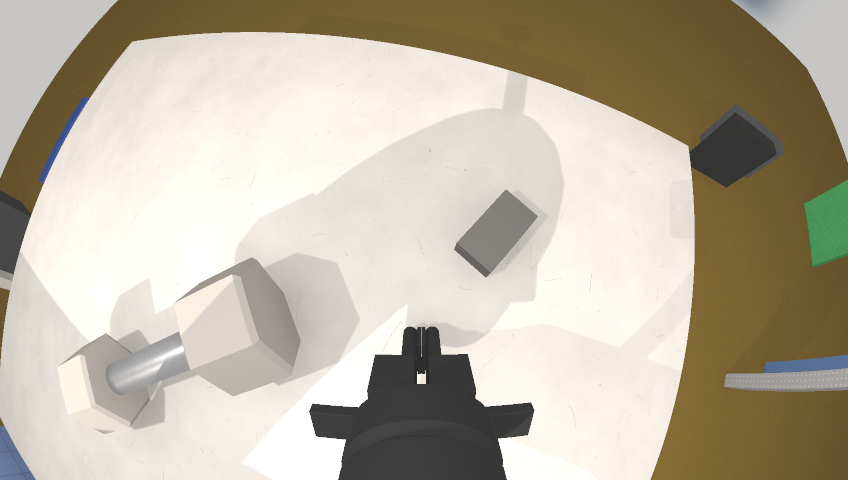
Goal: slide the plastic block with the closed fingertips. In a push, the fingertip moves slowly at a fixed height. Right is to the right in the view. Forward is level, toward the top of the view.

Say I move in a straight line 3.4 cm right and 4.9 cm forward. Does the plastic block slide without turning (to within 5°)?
Yes.

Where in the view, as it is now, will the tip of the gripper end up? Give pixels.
(476, 259)
